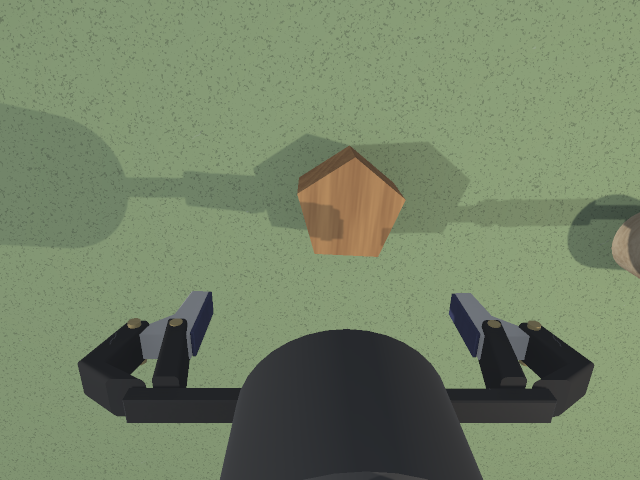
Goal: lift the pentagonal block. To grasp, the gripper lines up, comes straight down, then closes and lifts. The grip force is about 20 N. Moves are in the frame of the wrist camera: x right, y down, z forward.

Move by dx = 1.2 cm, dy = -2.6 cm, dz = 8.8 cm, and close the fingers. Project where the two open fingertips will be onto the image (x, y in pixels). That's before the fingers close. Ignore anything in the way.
(265, 240) and (426, 242)

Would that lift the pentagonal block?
Yes

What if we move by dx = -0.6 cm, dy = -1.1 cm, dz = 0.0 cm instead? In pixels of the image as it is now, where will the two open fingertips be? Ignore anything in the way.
(198, 277) and (435, 279)

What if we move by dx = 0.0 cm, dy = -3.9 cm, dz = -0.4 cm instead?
(210, 210) and (452, 213)

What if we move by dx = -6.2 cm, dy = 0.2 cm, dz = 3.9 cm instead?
(113, 295) and (310, 296)

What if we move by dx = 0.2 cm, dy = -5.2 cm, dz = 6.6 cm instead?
(243, 197) and (418, 199)

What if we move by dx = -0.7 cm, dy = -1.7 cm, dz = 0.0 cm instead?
(196, 262) and (433, 264)

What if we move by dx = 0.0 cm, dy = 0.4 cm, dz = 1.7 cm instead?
(221, 304) and (439, 305)

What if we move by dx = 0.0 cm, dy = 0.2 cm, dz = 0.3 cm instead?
(214, 305) and (448, 306)

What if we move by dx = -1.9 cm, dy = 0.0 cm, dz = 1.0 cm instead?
(177, 298) and (402, 300)
